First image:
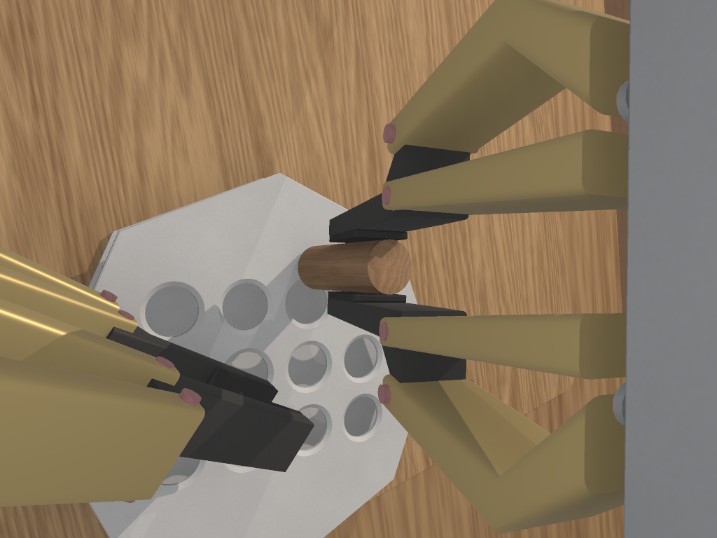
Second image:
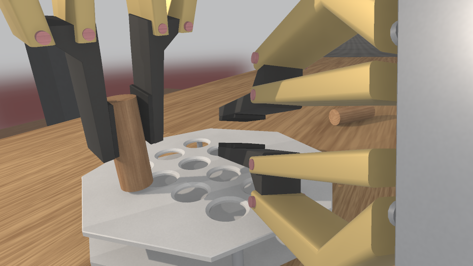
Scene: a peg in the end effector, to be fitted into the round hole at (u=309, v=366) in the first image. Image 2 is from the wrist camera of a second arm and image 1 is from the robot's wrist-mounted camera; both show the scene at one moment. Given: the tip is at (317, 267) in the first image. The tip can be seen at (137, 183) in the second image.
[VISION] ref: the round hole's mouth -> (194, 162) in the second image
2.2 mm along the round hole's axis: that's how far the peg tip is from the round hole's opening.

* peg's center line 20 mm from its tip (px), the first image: (342, 267)
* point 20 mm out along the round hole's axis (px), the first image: (333, 378)
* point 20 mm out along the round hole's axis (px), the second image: (191, 134)
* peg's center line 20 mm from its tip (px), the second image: (129, 151)
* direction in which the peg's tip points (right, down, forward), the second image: [0.07, 0.93, 0.36]
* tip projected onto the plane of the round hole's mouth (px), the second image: (137, 186)
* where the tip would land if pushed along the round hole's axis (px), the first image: (314, 267)
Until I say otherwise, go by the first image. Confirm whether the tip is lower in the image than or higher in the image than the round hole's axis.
higher
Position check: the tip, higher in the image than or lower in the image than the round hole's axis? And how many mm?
higher, 40.0 mm
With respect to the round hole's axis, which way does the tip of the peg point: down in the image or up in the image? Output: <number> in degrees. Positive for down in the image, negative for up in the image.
+2
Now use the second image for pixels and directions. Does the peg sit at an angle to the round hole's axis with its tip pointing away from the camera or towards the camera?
away
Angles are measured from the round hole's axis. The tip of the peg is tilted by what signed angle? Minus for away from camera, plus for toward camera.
-2°
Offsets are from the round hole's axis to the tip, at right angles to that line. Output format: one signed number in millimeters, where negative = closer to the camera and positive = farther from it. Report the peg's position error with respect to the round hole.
-20.8
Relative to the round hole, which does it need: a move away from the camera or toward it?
away
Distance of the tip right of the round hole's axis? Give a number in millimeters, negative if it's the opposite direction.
-35.6
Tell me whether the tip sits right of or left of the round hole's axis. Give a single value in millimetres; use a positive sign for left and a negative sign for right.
+35.6
